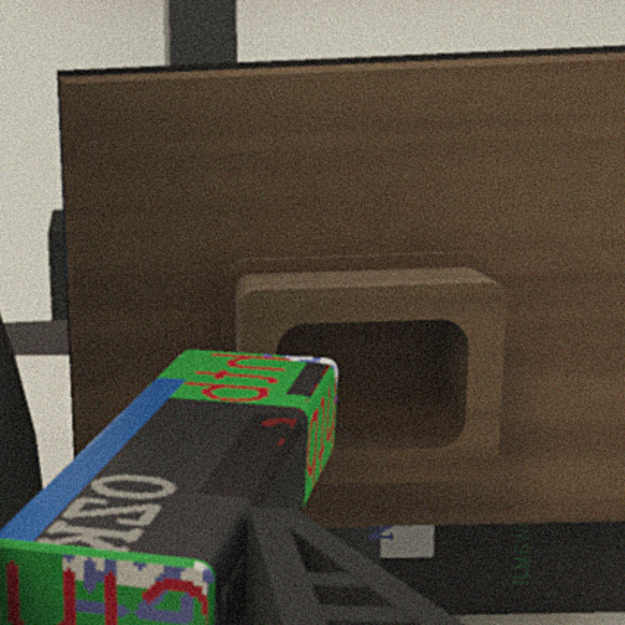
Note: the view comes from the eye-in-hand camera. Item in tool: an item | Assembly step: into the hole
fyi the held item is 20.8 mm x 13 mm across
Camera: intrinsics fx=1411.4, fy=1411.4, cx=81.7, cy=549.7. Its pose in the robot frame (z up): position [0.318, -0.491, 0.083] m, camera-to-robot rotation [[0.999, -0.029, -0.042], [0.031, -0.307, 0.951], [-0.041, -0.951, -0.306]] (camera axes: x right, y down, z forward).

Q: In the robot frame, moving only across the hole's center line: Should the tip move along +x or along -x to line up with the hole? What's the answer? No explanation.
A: +x
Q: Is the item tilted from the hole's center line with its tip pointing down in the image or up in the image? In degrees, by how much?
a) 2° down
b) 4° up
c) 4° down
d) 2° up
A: b
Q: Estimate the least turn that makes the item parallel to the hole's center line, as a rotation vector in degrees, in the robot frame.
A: [-3, 0, 15]
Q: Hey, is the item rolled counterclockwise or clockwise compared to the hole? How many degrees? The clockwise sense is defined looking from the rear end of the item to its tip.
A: clockwise, 2°
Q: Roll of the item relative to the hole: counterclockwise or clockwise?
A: clockwise
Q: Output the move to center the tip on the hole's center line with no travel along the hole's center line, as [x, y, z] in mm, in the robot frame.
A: [15.6, -0.4, 0.4]
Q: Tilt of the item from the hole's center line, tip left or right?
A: right
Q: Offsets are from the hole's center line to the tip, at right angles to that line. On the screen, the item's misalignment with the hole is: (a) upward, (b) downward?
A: (b) downward
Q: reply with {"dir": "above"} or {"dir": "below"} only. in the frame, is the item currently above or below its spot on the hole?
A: {"dir": "below"}
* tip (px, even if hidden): x=256, y=401
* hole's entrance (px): x=371, y=386
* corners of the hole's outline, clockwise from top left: x=276, y=324, x=469, y=318, x=464, y=448, x=275, y=452
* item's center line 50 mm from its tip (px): x=157, y=535
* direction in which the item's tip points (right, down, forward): [0.31, -0.36, 0.88]
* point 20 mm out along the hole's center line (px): x=393, y=419
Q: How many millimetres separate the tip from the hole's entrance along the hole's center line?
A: Can't tell exactly from nearly end-on: about 0 to 20 mm. A side view would help.
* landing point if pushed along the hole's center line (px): x=254, y=392
